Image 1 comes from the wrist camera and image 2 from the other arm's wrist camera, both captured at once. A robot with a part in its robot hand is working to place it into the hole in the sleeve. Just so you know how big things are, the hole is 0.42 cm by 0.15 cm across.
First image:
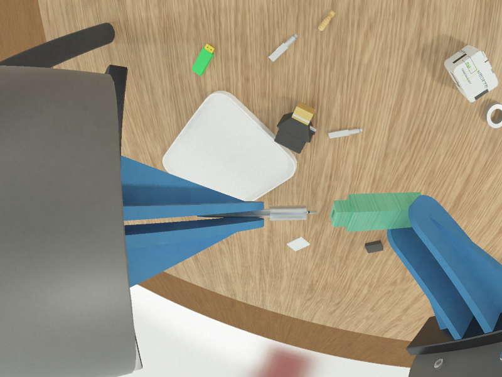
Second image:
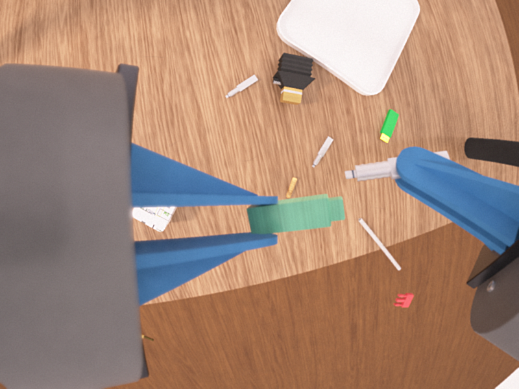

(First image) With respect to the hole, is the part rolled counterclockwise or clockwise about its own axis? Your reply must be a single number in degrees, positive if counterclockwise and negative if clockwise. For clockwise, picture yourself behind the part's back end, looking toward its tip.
-37
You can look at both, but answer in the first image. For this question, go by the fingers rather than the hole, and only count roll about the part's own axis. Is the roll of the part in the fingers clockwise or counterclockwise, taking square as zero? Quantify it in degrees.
counterclockwise, 7 degrees
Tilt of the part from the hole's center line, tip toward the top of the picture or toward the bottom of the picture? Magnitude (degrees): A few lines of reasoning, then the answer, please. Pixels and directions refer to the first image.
Tip at (315, 212)
30 mm back along its center line: (242, 213)
If it were straight, that would be at (242, 213)
The difference has a component of 0.0 px toward the bottom of the picture
At about 2.49 px/mm, that's 0.0 / 2.49 = 0.0 mm
Its back end leans asin(0.0 / 30) = 0° that way
So: 0 degrees
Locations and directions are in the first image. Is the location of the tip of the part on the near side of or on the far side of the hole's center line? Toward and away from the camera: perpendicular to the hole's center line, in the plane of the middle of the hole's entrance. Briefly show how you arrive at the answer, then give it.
The first image: tip at (315, 212), hole at (333, 213)
The second image: tip at (345, 175), hole at (343, 207)
Let g be the gap along the axis, d the offset away from the first image's camera, and s the offset downward in the first image
s ≈ -0.9 mm
In the first image it looks 7.0 mm out along the axis: 0.96 g + 0.29 d = 7.0
In the second image it looks -13.2 mm across the axis (down is positive): -0.91 d - 0.42 s = -13.2
Solving: g = 2.8 mm, d = 14.9 mm
So: far side
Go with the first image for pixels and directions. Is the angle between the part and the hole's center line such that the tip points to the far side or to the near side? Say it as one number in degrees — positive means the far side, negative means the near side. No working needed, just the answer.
0
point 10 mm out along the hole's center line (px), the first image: (305, 214)
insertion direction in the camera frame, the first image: [1.00, -0.02, -0.02]
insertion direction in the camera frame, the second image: [-0.95, 0.14, 0.27]
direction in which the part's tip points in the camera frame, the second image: [-0.95, 0.14, 0.27]
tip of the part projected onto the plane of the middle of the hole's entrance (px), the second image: (338, 176)
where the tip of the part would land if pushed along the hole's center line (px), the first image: (322, 211)
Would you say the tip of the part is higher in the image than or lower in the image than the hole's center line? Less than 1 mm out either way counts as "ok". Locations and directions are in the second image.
higher
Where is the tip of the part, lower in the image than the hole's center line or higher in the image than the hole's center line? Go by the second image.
higher
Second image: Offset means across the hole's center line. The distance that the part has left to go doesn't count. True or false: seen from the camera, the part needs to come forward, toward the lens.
True
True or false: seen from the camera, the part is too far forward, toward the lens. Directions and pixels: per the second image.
False
